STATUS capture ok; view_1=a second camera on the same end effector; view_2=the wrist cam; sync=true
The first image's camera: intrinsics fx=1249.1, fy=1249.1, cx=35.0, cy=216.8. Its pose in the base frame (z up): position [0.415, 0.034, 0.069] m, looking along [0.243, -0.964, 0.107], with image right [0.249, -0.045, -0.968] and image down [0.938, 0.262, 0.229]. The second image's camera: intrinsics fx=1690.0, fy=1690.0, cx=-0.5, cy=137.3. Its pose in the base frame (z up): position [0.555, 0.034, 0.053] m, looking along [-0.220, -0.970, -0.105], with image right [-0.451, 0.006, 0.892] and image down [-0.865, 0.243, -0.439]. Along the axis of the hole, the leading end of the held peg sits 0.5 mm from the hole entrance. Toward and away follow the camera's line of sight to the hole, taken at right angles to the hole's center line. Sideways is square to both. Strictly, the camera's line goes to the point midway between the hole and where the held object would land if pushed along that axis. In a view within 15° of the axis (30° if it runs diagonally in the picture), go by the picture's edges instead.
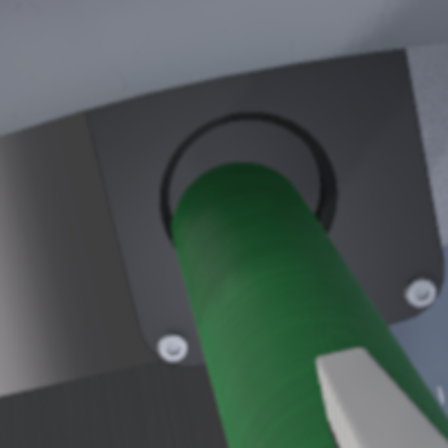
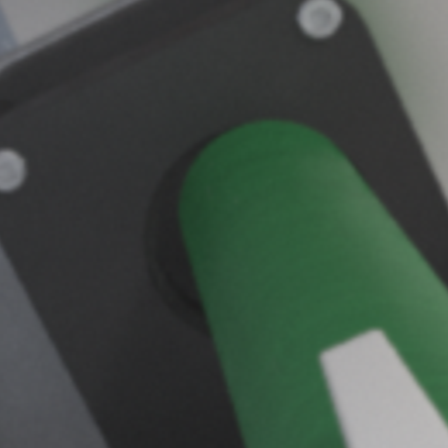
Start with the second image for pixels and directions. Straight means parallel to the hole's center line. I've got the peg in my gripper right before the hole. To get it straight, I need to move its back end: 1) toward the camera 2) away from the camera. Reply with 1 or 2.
2
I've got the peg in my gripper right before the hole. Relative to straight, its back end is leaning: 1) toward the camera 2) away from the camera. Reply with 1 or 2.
1
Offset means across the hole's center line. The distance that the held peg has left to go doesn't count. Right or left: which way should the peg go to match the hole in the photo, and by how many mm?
Left, 2.9 mm
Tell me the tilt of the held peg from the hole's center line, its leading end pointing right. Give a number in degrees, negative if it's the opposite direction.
0.8
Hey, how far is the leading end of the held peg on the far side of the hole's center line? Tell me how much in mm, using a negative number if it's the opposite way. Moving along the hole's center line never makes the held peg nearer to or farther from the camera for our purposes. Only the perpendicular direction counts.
-3.8
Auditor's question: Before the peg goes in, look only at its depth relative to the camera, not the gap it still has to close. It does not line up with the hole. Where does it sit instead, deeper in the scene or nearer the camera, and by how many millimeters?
Nearer the camera, 3.8 mm
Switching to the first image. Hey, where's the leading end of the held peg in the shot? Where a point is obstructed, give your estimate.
(238, 223)
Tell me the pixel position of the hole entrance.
(248, 199)
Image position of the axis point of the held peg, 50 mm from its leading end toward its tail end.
(284, 325)
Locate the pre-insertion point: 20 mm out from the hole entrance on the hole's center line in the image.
(262, 228)
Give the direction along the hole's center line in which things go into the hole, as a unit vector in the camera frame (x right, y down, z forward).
[0.04, -0.26, 0.96]
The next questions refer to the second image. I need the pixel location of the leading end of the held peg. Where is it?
(267, 205)
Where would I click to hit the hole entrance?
(260, 237)
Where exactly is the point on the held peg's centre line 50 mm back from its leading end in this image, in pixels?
(329, 326)
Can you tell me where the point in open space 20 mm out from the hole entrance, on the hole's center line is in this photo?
(285, 285)
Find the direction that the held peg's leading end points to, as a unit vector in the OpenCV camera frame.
[0.02, -0.22, 0.98]
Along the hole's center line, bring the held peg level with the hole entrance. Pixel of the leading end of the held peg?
(267, 204)
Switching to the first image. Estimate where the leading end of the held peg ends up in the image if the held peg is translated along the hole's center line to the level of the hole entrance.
(237, 222)
